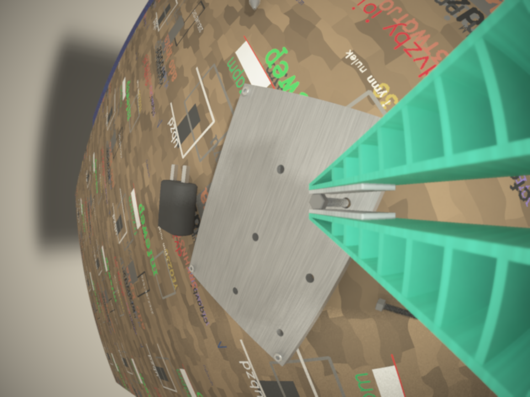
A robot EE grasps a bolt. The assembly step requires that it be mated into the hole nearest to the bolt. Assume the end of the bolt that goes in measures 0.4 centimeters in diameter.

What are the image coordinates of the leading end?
(345, 203)
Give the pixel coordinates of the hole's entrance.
(345, 203)
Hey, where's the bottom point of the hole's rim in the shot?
(345, 208)
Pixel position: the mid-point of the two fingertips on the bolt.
(321, 201)
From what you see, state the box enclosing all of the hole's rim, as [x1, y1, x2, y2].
[340, 197, 350, 208]
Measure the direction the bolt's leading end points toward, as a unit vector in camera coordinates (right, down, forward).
[0.67, 0.03, 0.74]
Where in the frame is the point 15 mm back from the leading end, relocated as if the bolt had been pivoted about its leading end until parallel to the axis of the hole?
(331, 203)
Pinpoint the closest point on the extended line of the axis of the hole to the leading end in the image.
(345, 203)
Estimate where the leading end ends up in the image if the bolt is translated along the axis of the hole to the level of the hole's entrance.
(345, 203)
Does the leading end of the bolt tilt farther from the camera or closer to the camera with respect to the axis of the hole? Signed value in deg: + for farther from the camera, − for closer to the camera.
-2
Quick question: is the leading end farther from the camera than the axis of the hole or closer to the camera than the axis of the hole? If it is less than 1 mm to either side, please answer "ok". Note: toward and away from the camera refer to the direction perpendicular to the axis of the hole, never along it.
ok
